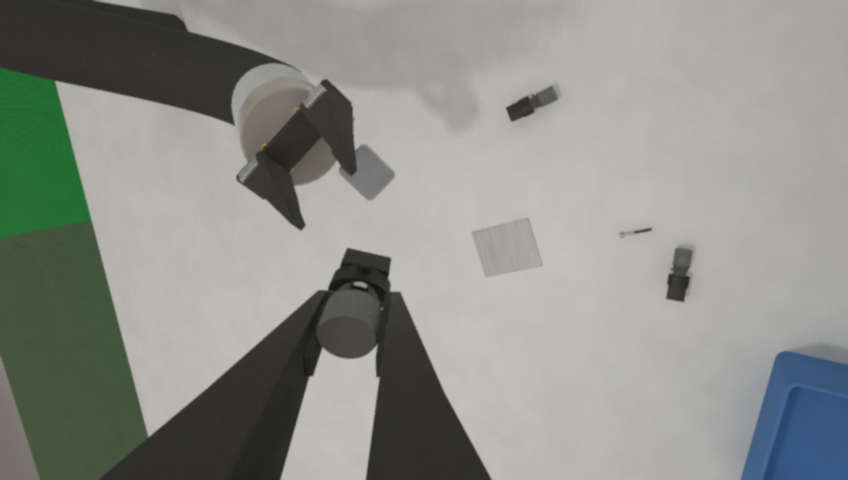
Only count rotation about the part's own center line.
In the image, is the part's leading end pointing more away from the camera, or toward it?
Away
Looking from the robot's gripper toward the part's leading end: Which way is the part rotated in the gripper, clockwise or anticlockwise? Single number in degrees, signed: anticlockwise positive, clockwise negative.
-13
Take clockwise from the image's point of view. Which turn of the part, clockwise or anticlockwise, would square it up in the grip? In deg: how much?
13° anticlockwise
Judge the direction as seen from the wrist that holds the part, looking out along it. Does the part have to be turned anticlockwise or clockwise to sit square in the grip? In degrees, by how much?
13° anticlockwise
